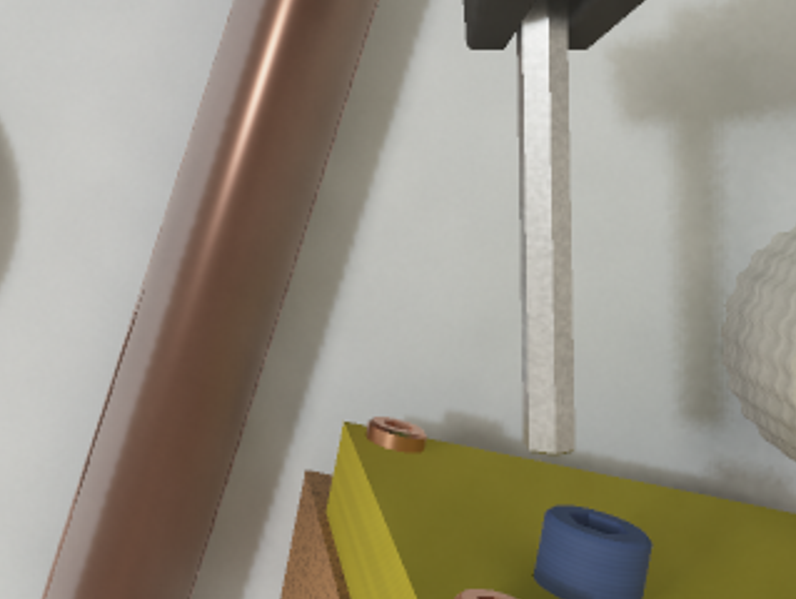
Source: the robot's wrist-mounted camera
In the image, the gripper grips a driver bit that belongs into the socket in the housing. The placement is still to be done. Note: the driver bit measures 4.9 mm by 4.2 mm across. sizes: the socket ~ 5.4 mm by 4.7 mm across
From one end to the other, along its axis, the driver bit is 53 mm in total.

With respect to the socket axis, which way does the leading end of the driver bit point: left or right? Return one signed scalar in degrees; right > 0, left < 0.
11

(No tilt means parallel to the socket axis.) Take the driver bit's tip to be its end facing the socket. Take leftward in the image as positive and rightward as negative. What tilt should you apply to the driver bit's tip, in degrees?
11°

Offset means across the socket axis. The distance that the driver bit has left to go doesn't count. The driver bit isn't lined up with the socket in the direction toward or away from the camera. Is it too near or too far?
Too far

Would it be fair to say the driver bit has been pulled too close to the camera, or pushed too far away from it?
pushed

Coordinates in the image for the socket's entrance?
[598, 523]

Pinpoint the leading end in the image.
[548, 449]

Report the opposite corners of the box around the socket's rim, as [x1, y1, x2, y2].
[569, 513, 628, 534]

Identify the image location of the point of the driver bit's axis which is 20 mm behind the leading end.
[545, 231]

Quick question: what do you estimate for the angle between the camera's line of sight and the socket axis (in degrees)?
76

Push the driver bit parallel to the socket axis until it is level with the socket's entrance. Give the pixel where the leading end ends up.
[540, 494]

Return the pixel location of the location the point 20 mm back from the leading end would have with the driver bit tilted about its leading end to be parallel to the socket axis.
[588, 236]
